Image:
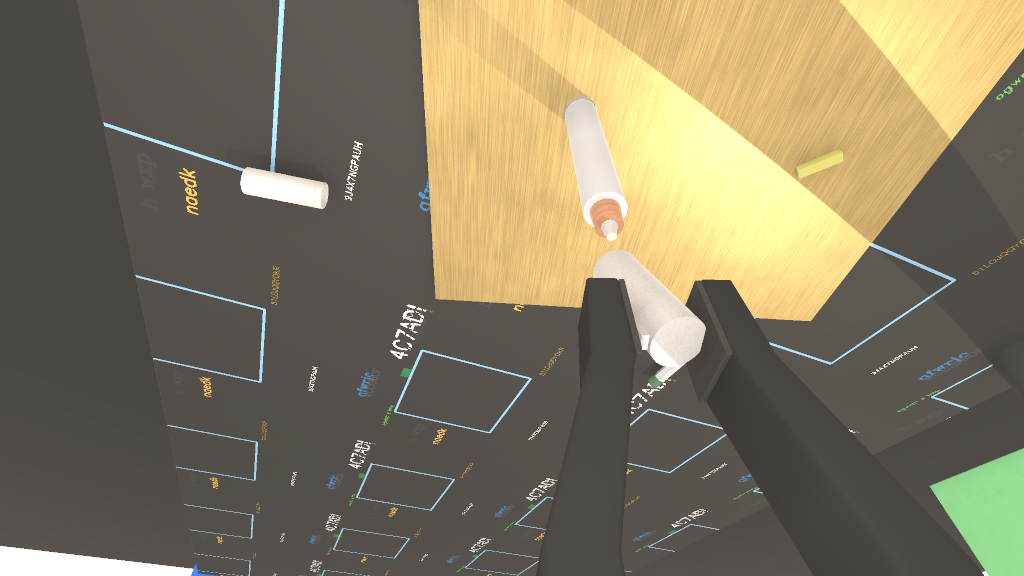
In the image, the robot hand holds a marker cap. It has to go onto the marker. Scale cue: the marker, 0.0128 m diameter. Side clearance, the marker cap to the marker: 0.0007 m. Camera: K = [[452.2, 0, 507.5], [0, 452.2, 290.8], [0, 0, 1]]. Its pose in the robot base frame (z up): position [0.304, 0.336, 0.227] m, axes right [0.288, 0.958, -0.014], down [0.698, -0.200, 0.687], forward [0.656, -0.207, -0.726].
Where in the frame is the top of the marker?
[611, 236]
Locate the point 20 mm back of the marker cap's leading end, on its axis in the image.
[637, 296]
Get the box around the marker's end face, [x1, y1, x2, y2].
[606, 232, 616, 240]
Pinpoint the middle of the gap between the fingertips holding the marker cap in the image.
[650, 306]
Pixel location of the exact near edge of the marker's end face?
[610, 233]
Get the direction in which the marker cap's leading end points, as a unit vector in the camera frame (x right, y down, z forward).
[-0.18, -0.47, 0.87]
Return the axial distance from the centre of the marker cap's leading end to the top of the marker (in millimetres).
14.6
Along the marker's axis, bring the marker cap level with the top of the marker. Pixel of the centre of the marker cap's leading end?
[608, 245]
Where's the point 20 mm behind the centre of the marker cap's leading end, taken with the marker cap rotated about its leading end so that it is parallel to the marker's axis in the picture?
[623, 309]
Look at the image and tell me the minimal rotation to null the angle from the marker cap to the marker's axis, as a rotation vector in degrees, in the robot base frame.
[15, 11, 0]
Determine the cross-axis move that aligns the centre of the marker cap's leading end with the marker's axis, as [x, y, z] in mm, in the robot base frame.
[-4.0, 1.9, 0.0]
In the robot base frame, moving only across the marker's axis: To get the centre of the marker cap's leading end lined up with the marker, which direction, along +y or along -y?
+y
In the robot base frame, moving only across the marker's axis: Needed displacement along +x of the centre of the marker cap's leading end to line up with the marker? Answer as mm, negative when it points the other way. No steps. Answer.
-4.0
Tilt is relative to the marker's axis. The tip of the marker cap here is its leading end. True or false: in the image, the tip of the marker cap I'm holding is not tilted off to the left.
False
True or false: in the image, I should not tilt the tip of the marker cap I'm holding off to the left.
True
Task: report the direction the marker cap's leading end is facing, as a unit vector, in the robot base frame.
[0.19, -0.26, -0.95]
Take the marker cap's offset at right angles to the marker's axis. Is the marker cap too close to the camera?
No.
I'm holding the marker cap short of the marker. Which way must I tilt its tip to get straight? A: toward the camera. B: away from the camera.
A
